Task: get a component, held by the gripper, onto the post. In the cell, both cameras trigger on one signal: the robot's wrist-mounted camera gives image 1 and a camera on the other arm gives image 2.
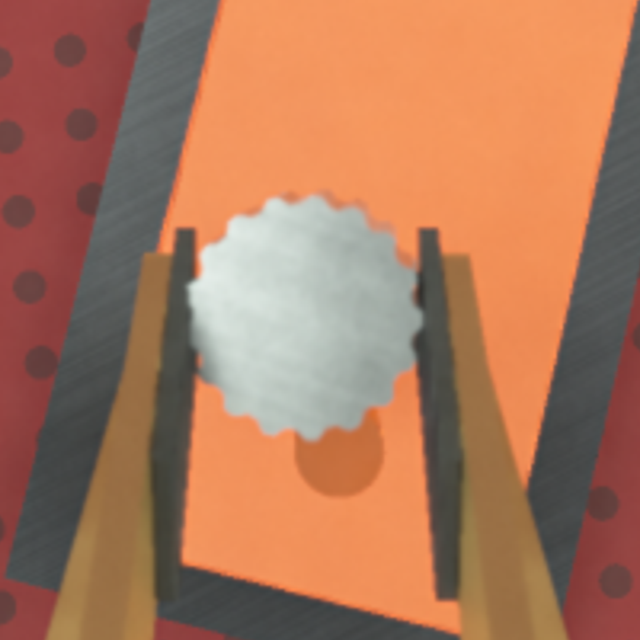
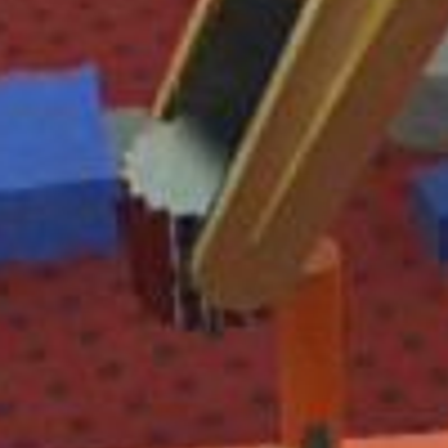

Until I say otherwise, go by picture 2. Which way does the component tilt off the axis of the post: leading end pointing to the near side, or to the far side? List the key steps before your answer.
Leading end at (209, 279)
10 mm back along its center line: (205, 215)
If it were straight, that would be at (205, 212)
The difference has a component of 2.8 px to the near side
At about 5.6 px/mm, that's 2.8 / 5.6 = 0.5 mm
Its back end leans asin(0.5 / 10) = 3° that way, so its leading end points to the far side
Final answer: Far side
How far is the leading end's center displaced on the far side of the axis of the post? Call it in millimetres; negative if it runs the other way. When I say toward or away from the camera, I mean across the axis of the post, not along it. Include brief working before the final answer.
Leading end at (209, 279), post at (308, 253)
Gap along the axis ≈ 1.4 mm
Pushed straight on, it lands at (209, 288)
Its miss has a component of 29.1 px to the near side
Scale that way ≈ 5.58 px/mm
Offset = 29.1 / 5.58 = 5.2 mm
Final answer: -5.2
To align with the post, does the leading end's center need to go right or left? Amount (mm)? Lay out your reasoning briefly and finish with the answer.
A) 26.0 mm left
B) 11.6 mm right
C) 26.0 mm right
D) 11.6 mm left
Leading end at (209, 279), post at (308, 253)
Gap along the axis ≈ 1.4 mm
Pushed straight on, it lands at (209, 288)
Its miss has a component of 99.5 px left
Scale that way ≈ 8.59 px/mm
Offset = 99.5 / 8.59 = 11.6 mm
Final answer: B
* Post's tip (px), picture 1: (339, 451)
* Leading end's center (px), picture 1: (313, 297)
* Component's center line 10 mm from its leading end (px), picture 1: (308, 307)
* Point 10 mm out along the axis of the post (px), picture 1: (341, 473)
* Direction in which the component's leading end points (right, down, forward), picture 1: [0.05, 0.14, 0.99]
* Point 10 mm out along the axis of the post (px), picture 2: (306, 187)
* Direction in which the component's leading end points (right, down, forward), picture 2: [-0.05, 0.80, 0.59]
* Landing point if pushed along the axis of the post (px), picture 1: (313, 295)
